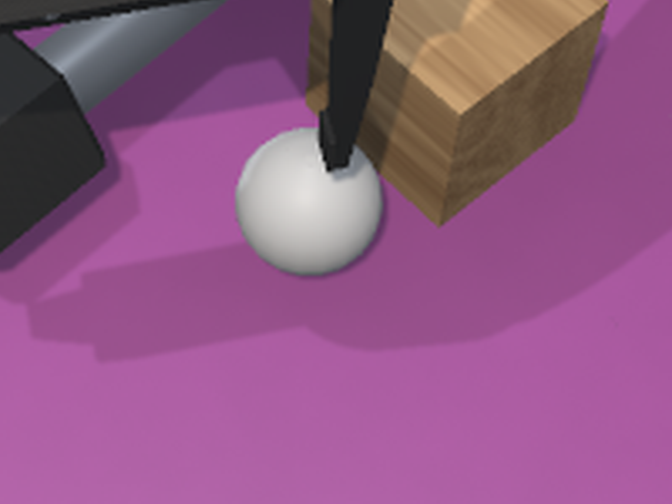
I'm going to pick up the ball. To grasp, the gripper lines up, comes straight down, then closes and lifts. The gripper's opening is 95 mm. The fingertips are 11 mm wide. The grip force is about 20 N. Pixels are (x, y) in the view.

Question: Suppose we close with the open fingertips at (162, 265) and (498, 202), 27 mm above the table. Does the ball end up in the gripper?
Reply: No
